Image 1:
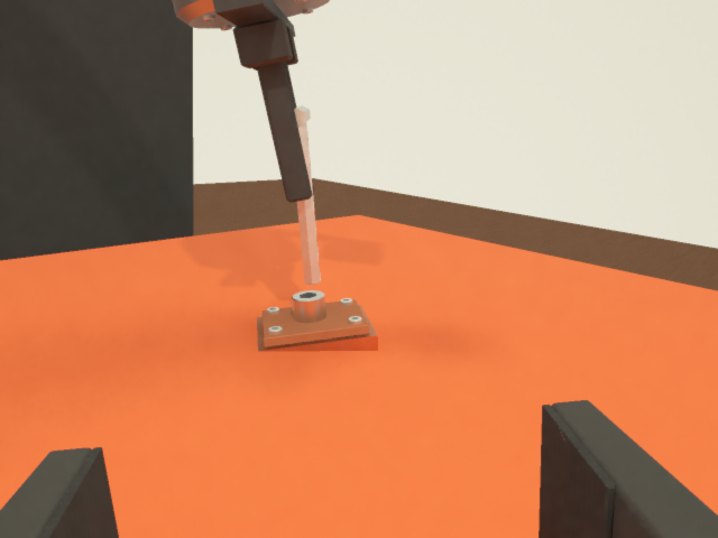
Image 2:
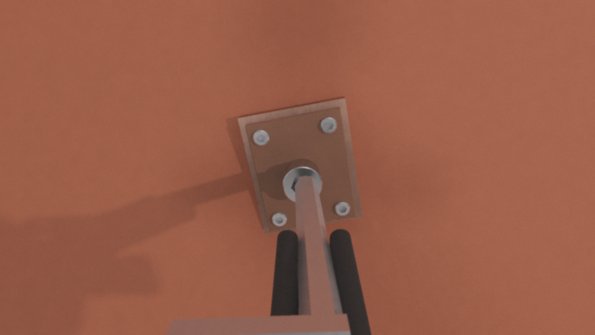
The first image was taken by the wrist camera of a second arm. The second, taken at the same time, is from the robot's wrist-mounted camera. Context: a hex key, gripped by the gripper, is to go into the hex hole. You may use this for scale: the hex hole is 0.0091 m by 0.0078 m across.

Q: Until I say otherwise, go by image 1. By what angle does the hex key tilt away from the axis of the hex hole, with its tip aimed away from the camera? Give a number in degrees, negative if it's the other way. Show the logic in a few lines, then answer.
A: If it were straight, the hex key would be seen about 73° from end-on
It's seen about 72° from end-on
Its tail end leans 73 - 72 = 1° closer to the camera, so its tip points farther from the camera
=> 1
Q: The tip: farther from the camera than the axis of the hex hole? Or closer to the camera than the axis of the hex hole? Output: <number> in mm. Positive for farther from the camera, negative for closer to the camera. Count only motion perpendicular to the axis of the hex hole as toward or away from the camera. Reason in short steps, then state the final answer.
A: Image 1: tip at [312, 282], hex hole at [308, 295]
Image 2: tip at [306, 185], hex hole at [302, 186]
Let g be the gap along the axis, d the offset away from image 1's camera, and s the offset to the right in image 1
s ≈ 2.8 mm
In image 1 it looks 5.7 mm out along the axis: 0.95 g + 0.31 d = 5.7
In image 2 it looks 1.3 mm across the axis (right is positive): -1.0 d - 0.08 s = 1.3
Solving: g = 6.5 mm, d = -1.5 mm
=> -1.5
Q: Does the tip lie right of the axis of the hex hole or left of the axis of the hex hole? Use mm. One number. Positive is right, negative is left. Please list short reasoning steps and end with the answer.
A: Tip at [312, 282], hex hole at [308, 295]
Gap along the axis ≈ 6.5 mm
Pushed straight in, it lands at [314, 295]
Its miss has a component of 5.9 px right
Scale that way ≈ 2.15 px/mm
Offset = 5.9 / 2.15 = 2.7 mm
=> 2.7
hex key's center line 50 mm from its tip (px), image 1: [302, 174]
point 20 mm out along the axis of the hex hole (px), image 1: [304, 254]
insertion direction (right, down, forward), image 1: [0.07, 0.96, 0.27]
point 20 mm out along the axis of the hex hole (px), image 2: [303, 207]
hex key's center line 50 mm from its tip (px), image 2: [314, 260]
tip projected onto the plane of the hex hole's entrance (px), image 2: [305, 178]
